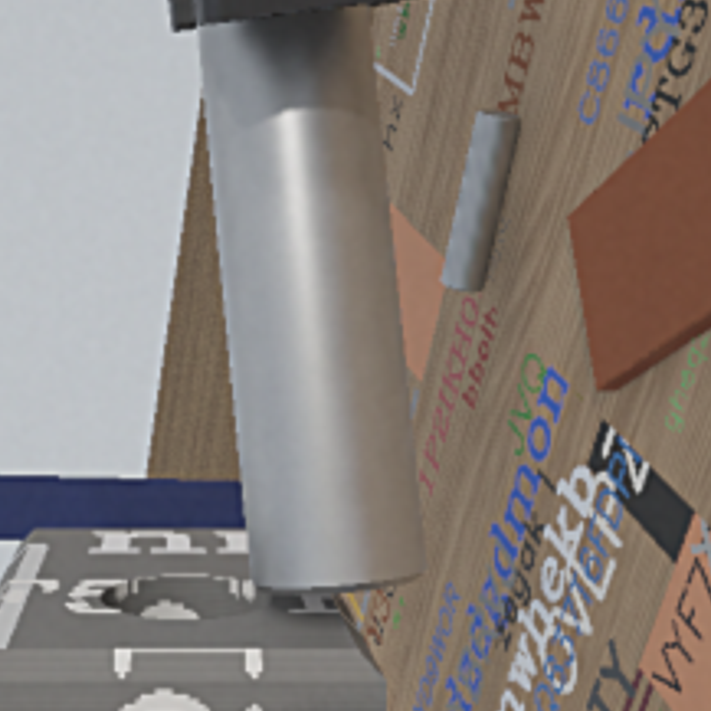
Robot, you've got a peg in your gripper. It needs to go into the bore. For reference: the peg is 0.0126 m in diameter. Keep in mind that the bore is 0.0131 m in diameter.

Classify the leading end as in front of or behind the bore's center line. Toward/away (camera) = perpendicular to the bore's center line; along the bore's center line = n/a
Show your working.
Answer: Leading end at (339, 583), bore at (185, 595)
Gap along the axis ≈ 2.3 mm
Pushed straight in, it lands at (339, 614)
Its miss has a component of 15.2 px toward the viewer
Scale that way ≈ 3.58 px/mm
Offset = 15.2 / 3.58 = 4.2 mm
=> in front
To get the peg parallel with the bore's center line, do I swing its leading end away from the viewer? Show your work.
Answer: If it were straight, the peg would be seen about 76° from end-on
It's seen about 83° from end-on
Its back end leans 83 - 76 = 7° away from the viewer, so its leading end points toward the viewer
=> yes
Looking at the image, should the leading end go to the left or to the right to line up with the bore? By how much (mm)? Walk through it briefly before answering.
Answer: Leading end at (339, 583), bore at (185, 595)
Gap along the axis ≈ 2.3 mm
Pushed straight in, it lands at (339, 614)
Its miss has a component of 153.2 px to the right
Scale that way ≈ 13.61 px/mm
Offset = 153.2 / 13.61 = 11.3 mm
=> 11.3 mm left
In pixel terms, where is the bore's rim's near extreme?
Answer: (180, 619)
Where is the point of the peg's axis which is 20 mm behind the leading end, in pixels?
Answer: (311, 305)
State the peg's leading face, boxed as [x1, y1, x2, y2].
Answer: [260, 572, 418, 595]
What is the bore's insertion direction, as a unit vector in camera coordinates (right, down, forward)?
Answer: [0.00, 1.00, 0.10]
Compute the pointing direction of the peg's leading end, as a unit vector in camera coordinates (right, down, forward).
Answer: [0.10, 0.99, -0.04]
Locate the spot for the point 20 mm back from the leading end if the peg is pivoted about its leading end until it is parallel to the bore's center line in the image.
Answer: (343, 303)
